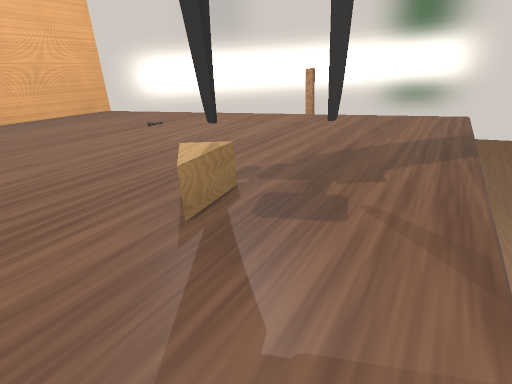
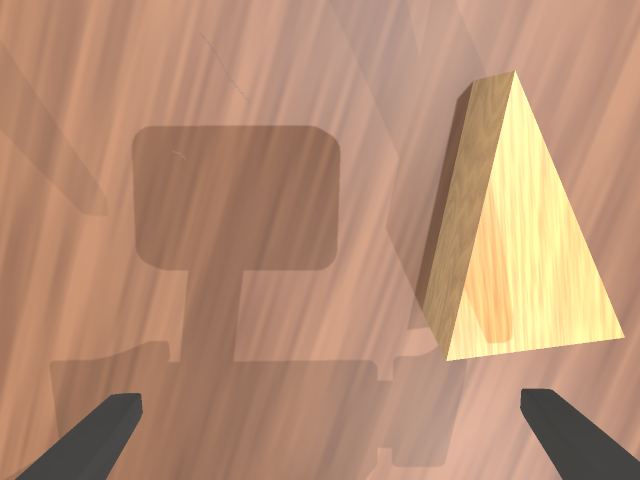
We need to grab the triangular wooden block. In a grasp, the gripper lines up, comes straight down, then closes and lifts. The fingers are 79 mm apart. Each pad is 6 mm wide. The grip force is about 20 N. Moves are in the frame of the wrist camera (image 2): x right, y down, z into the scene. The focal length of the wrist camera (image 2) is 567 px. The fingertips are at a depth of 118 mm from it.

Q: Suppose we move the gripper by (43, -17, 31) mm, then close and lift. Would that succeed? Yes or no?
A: Yes

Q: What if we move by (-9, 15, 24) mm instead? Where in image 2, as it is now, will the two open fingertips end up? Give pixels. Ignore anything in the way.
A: (137, 437) and (452, 434)

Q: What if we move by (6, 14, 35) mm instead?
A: (206, 418) and (498, 414)

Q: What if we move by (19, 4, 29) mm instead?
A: (248, 386) and (553, 382)

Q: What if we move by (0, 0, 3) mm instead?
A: (147, 399) and (514, 394)

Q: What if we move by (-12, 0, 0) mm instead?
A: (86, 403) and (463, 398)

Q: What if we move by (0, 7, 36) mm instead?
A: (183, 390) and (473, 387)

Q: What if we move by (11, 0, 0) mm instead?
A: (192, 403) and (571, 399)
